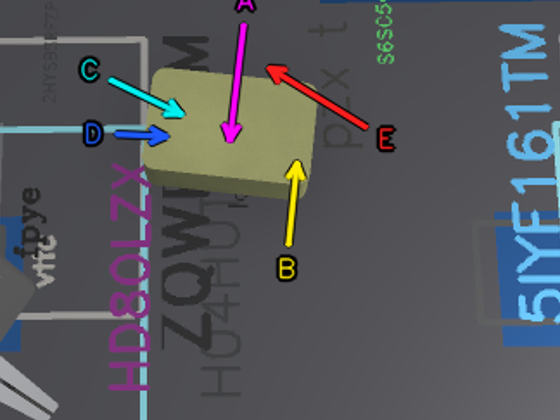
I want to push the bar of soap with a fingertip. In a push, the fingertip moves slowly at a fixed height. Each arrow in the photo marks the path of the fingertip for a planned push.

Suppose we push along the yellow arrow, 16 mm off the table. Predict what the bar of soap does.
It slides, and turns counterclockwise by about 20° (seen from above).
